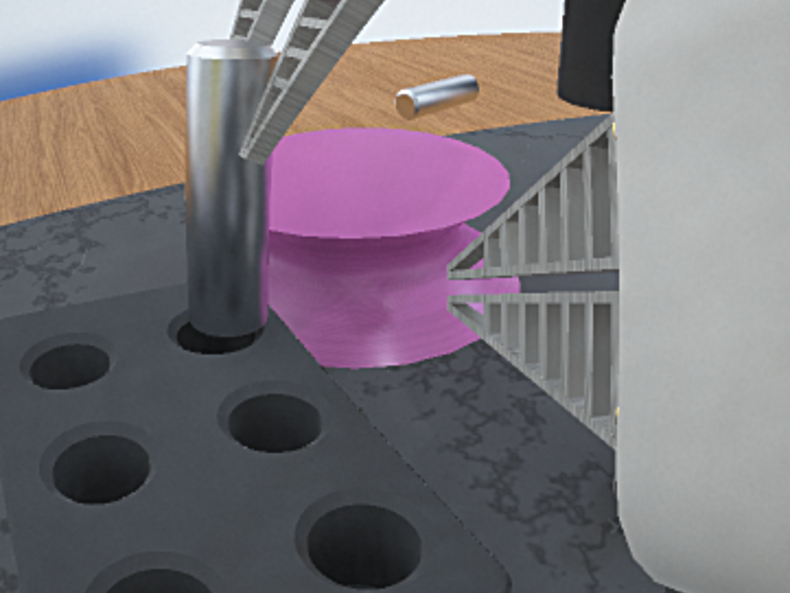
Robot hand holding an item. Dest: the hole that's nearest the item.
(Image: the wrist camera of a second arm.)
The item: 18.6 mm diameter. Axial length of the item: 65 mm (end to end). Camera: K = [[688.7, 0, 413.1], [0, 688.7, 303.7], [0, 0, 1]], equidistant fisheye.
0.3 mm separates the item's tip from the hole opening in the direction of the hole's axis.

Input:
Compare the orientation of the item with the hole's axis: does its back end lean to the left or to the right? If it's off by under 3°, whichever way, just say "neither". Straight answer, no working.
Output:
neither
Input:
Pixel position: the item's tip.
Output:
x=228, y=323
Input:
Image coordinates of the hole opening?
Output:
x=215, y=327
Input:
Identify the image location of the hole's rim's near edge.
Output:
x=216, y=349
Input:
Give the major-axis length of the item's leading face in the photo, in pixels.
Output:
61 px
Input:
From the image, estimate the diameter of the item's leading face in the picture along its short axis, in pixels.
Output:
31 px
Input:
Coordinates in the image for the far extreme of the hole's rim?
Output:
x=215, y=308
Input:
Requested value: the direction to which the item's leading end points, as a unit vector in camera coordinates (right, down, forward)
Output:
[-0.11, 0.88, 0.46]
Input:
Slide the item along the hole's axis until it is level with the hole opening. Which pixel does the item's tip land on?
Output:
x=228, y=325
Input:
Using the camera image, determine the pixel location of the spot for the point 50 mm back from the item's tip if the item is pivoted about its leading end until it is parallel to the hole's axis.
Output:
x=226, y=113
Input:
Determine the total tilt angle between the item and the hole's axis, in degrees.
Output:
1.1°
